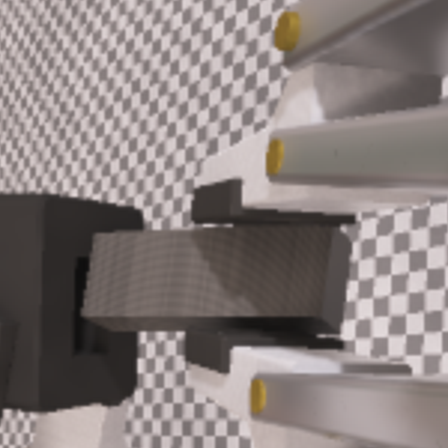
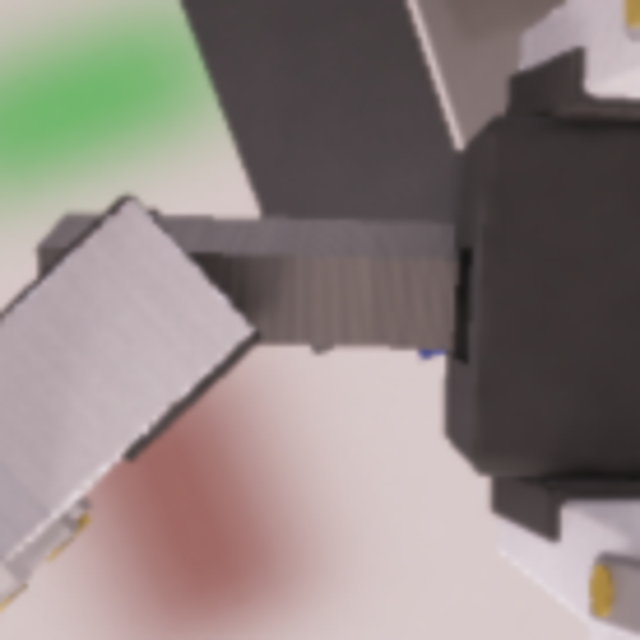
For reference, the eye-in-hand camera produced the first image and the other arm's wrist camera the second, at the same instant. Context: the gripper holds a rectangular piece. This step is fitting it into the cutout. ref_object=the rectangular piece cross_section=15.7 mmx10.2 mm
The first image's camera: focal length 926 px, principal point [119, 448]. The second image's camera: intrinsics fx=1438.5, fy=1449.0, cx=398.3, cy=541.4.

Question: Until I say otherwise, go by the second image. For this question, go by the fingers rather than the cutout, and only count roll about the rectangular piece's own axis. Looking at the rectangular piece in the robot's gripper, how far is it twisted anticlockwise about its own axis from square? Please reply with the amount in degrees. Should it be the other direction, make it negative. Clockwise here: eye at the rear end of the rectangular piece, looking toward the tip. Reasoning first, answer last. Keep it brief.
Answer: Across its tip, its midline runs from [450, 328] to [454, 241]
Square in the fingers, that would run from [451, 330] to [454, 239]
So it's rolled about 17° clockwise
Answer: -17
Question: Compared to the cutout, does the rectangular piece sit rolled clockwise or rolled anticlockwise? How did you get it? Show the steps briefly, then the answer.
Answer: Across its tip, its midline runs from [450, 328] to [454, 241]
Matched to the cutout, that would run from [451, 330] to [454, 239]
So it's rolled about 17° clockwise
Answer: Clockwise
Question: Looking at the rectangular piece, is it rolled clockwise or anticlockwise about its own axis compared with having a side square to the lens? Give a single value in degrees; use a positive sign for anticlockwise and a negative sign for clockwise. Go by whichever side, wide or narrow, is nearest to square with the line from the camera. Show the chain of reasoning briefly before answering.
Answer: Across its tip, its midline runs from [450, 328] to [454, 241]
Square to the camera, that would run from [451, 330] to [454, 239]
So it's rolled about 17° clockwise
Answer: -17
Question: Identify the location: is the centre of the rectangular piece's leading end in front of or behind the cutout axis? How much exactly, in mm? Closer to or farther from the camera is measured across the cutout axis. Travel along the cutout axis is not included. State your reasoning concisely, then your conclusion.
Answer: The second image: tip at [452, 285], cutout at [461, 304]
The first image: tip at [102, 283], cutout at [92, 306]
Let g be the gap along the axis, d the offset away from the second image's camera, and s the offset downward in the second image
s ≈ -2.1 mm
In the second image it looks 1.1 mm out along the axis: 0.99 g + 0.1 d = 1.1
In the first image it looks -4.5 mm across the axis (down is positive): -1.0 d + 0.04 s = -4.5
Solving: g = 0.7 mm, d = 4.4 mm
Answer: 4.4 mm behind
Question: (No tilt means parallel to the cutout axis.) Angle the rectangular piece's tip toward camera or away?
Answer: away
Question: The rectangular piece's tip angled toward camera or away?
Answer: toward
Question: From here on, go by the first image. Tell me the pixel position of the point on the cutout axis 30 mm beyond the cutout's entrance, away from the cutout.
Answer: [239, 316]
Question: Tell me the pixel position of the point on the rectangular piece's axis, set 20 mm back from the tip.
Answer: [197, 281]
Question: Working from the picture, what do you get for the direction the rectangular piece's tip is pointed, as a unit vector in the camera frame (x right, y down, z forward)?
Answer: [-0.85, -0.08, 0.52]
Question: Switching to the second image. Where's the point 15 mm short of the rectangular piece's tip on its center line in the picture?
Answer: [321, 281]
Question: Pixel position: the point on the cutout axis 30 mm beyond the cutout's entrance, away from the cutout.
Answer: [191, 295]
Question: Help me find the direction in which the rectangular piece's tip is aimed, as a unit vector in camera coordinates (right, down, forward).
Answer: [1.00, 0.03, 0.00]
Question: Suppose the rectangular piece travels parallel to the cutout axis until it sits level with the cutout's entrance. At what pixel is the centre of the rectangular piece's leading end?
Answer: [458, 285]
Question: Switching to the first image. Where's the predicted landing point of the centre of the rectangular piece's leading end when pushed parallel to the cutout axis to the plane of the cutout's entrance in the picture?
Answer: [99, 282]
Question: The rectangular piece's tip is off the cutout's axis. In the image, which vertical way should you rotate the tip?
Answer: Up
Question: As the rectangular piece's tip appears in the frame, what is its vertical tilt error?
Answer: Tip tilted down
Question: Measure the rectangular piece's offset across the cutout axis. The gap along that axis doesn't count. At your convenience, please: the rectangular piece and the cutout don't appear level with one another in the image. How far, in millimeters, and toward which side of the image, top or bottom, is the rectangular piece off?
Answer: Toward the top, 4.5 mm
